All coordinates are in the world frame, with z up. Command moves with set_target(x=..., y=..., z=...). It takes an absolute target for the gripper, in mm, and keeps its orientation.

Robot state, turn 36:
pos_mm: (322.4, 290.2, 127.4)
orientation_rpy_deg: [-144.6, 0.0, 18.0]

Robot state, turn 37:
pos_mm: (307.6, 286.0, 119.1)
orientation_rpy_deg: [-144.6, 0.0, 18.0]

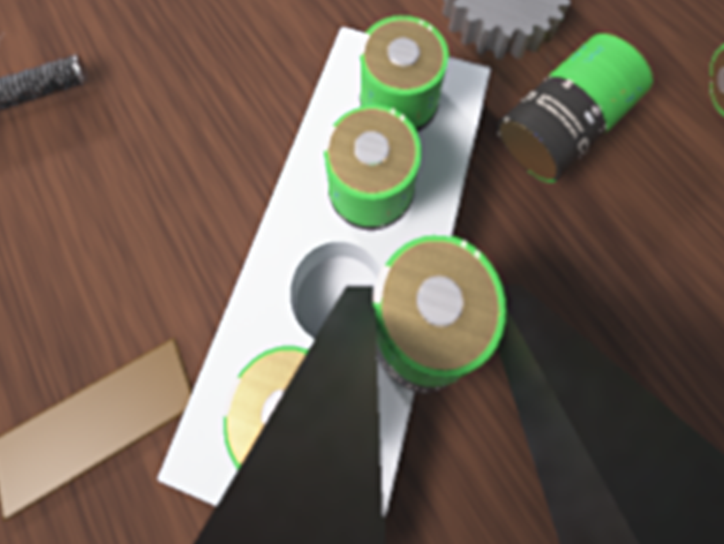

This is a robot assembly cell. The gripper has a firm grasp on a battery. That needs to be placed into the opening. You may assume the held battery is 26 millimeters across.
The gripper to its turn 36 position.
set_target(x=322.4, y=290.2, z=127.4)
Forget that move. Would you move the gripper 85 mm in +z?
set_target(x=307.6, y=286.0, z=204.1)
